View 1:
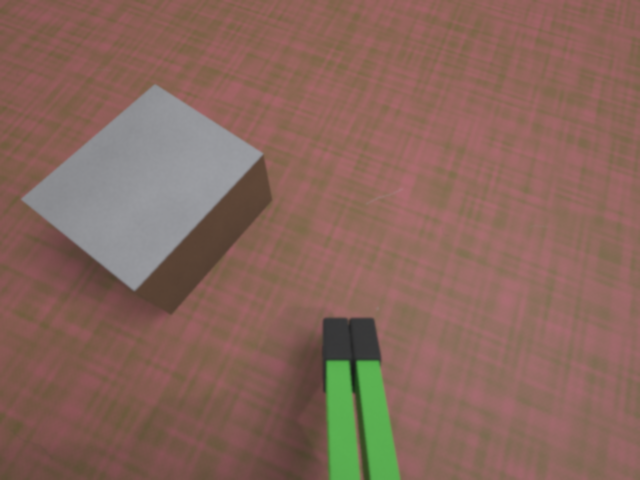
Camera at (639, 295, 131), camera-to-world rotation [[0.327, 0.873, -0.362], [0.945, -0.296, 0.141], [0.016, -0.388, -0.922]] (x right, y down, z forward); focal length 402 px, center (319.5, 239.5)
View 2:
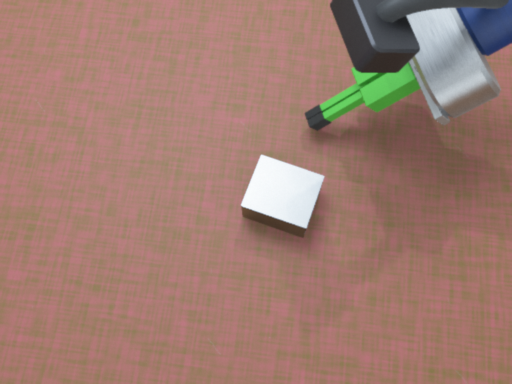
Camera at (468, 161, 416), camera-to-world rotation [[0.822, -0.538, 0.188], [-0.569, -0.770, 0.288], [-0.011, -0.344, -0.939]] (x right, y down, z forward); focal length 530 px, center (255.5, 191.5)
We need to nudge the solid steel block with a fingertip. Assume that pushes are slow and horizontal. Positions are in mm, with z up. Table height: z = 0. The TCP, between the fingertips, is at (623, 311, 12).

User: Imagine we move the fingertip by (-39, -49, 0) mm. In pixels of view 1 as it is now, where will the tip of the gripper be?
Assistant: (155, 266)

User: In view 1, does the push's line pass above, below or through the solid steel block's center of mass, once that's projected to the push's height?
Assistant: Below it

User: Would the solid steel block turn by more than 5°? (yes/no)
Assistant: yes
